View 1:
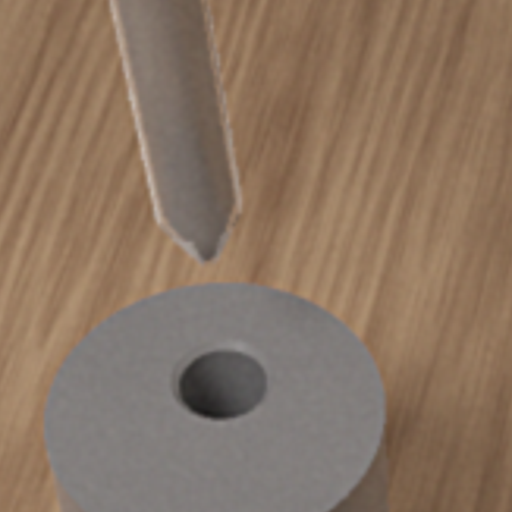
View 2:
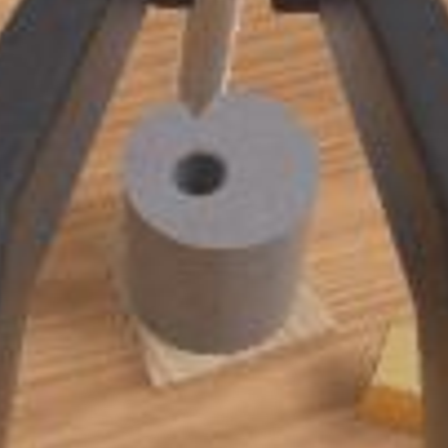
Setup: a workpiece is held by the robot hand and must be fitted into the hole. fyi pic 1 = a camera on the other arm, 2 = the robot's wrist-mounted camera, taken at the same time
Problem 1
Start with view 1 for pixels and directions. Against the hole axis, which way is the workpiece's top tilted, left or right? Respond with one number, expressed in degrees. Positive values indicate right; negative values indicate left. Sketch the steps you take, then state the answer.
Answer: Bottom at [208, 257]
30 mm back along its center line: [175, 84]
If it were straight, that would be at [185, 72]
The difference has a component of 12.0 px left
At about 9.13 px/mm, that's 12.0 / 9.13 = 1.3 mm
Its top leans asin(1.3 / 30) = 2° that way, so its bottom points right
Answer: -2
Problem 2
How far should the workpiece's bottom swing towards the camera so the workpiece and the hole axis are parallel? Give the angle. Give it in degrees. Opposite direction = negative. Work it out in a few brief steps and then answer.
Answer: If it were straight, the workpiece would be seen about 43° from end-on
It's seen about 39° from end-on
Its top leans 43 - 39 = 4° towards the camera, so its bottom points away from the camera
Answer: 4
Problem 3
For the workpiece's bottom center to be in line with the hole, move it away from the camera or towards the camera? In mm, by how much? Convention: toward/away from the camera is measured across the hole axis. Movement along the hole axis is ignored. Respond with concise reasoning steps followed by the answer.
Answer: View 1: bottom at [208, 257], hole at [222, 379]
View 2: bottom at [195, 114], hole at [198, 171]
Let g be the gap along the axis, d the offset away from view 1's camera, and s the offset to the right in view 1
s ≈ 0.1 mm
In view 1 it looks 14.6 mm out along the axis: 0.64 g + 0.77 d = 14.6
In view 2 it looks 11.5 mm out along the axis: 0.57 g - 0.51 d + 0.64 s = 11.5
Solving: g = 21.2 mm, d = 1.3 mm
Answer: Towards, 1.3 mm
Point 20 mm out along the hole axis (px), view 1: [209, 273]
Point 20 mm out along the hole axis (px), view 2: [201, 114]
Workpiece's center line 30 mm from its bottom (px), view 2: [210, 14]
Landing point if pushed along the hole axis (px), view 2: [193, 174]
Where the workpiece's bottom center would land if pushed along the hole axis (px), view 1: [221, 370]
